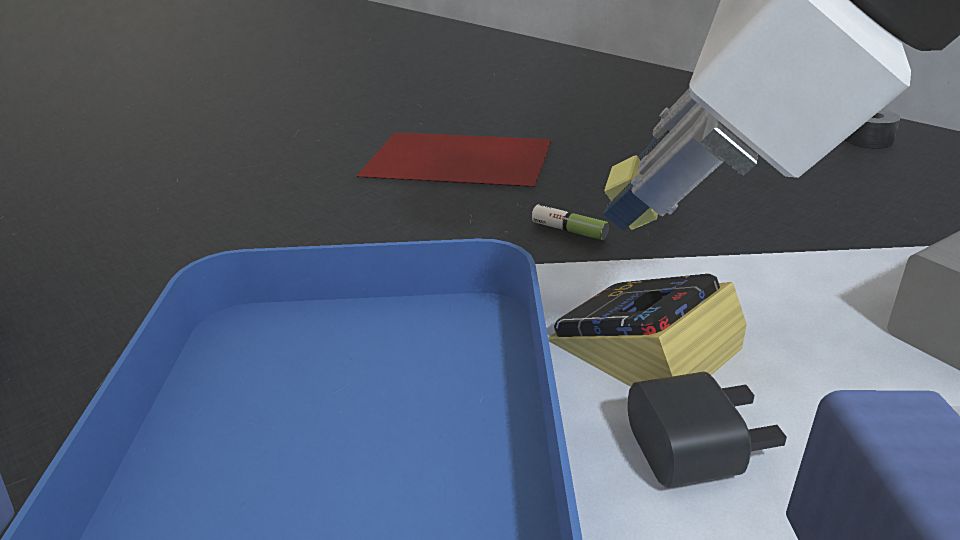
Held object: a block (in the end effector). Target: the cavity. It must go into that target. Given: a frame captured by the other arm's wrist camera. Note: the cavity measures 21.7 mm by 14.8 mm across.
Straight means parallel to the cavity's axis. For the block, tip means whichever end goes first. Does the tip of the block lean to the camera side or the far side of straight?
It leans to the far side, by 15.3°.

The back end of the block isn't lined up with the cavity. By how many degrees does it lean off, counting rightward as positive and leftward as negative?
-13.8°

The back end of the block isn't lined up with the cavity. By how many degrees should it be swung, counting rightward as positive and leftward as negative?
+13.8°

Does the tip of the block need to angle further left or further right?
Further left

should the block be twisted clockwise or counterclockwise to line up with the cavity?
clockwise

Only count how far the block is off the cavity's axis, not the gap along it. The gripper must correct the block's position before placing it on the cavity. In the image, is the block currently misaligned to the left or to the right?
To the right

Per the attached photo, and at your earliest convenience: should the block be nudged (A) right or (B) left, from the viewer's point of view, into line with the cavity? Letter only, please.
B
